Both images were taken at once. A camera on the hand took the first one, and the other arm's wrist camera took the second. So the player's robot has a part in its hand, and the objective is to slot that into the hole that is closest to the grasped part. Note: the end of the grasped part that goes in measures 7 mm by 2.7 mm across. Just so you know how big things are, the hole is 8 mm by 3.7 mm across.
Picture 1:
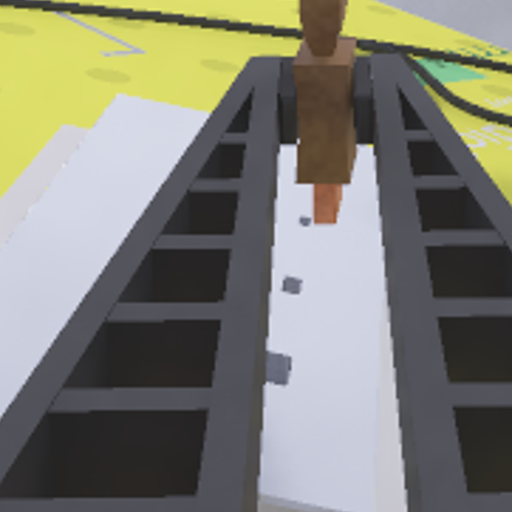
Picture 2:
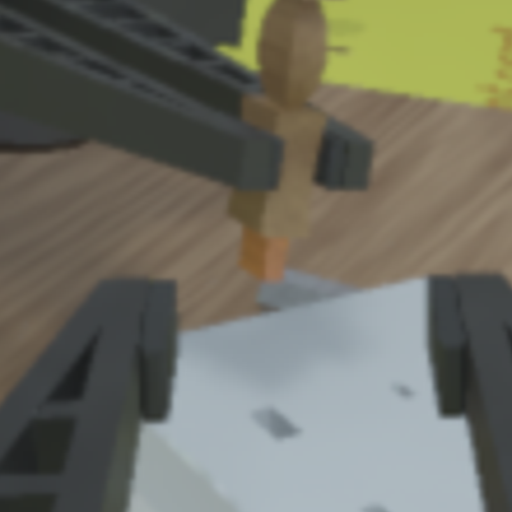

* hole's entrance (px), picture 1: [275, 368]
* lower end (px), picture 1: [327, 212]
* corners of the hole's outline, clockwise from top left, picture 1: [263, 350], [293, 356], [287, 386], [257, 380]
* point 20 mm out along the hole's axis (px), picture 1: [308, 213]
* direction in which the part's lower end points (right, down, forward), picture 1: [0.02, 0.95, 0.30]
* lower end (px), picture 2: [259, 273]
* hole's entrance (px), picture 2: [274, 423]
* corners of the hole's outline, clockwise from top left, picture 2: [245, 412], [272, 406], [303, 433], [276, 440]
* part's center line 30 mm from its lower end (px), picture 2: [296, 17]
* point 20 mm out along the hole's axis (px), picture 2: [273, 270]
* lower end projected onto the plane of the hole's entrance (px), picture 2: [261, 430]
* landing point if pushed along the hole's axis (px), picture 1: [294, 368]

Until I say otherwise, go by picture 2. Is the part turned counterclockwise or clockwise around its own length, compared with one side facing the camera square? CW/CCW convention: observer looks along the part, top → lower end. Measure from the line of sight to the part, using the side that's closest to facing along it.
counterclockwise

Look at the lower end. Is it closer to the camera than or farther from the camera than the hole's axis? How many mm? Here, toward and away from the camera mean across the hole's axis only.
closer, 1.7 mm

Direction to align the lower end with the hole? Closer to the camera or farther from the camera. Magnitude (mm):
farther, 1.7 mm

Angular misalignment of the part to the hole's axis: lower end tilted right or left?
left

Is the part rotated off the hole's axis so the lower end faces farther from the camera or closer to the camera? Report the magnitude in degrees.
closer, 10 deg

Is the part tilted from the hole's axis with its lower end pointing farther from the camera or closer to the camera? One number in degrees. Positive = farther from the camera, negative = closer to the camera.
-10

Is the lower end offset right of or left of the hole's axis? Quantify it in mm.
left, 1.6 mm

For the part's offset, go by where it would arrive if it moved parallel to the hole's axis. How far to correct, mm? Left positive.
-1.6 mm

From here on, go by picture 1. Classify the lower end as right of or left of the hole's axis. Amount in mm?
right, 2.2 mm
